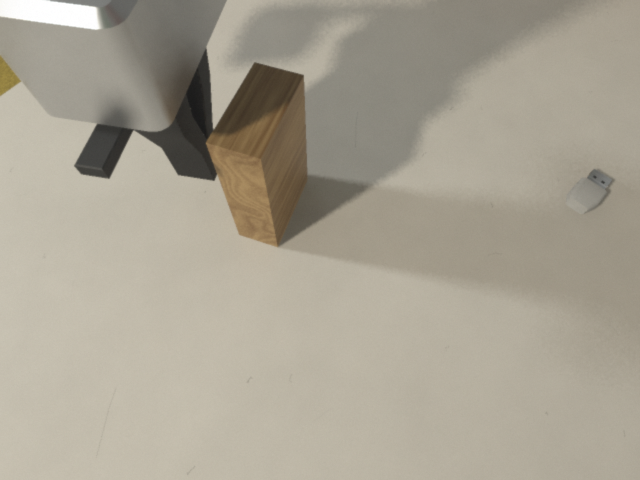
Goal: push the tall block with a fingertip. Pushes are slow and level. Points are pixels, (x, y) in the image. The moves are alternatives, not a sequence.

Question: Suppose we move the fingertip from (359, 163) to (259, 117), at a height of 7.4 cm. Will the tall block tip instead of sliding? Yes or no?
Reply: Yes

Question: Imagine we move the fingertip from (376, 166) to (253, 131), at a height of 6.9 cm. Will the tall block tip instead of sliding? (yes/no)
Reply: yes
